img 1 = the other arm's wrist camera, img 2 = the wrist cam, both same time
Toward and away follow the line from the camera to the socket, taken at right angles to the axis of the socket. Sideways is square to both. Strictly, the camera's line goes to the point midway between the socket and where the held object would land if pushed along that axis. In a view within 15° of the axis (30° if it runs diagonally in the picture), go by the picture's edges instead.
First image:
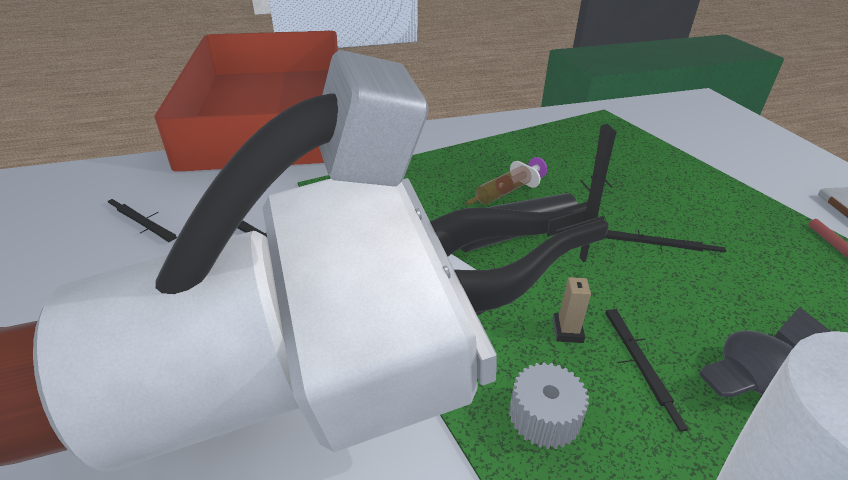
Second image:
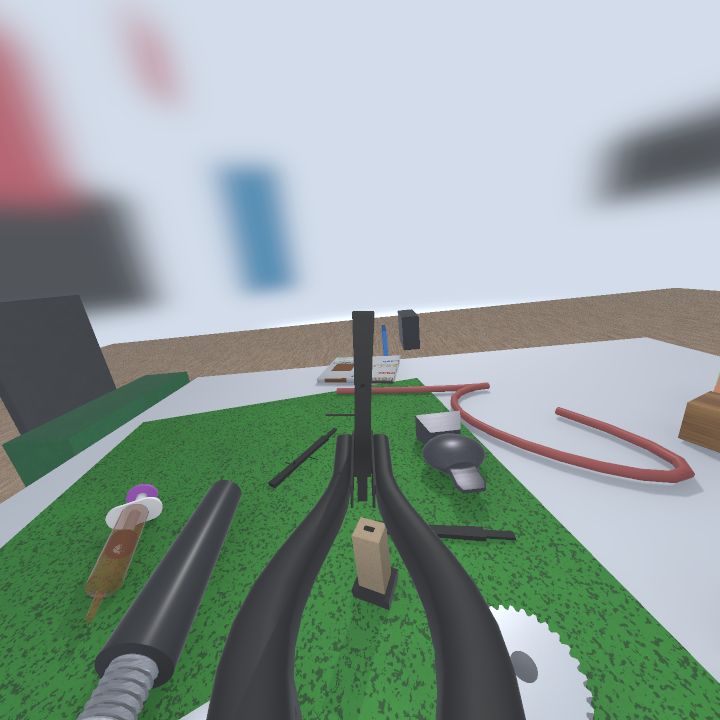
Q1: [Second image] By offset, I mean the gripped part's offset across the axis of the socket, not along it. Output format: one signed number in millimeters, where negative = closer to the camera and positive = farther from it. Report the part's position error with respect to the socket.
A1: -1.1

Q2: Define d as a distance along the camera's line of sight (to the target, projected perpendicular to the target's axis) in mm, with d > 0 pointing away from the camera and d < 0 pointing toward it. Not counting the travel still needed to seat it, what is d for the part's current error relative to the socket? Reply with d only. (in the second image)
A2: -1.1

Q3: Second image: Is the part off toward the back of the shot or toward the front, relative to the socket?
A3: Toward the front

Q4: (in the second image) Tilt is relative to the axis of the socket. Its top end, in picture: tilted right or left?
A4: right

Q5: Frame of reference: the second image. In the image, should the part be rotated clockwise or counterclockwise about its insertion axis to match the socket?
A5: clockwise

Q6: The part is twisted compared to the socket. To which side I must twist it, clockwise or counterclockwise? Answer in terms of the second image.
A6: Clockwise

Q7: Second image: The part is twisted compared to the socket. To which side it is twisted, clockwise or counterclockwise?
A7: Counterclockwise

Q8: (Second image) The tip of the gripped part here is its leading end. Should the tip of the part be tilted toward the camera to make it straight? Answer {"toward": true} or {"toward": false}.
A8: {"toward": true}

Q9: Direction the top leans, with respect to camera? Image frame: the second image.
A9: Toward the camera.

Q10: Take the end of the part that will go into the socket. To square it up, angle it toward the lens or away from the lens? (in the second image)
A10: Toward the lens

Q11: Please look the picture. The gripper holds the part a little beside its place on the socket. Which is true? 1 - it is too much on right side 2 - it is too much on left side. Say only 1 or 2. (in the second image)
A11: 2

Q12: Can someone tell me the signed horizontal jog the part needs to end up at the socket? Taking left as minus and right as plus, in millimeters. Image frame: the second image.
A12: +1.2 mm

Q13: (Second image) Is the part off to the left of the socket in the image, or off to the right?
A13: It's off to the left.
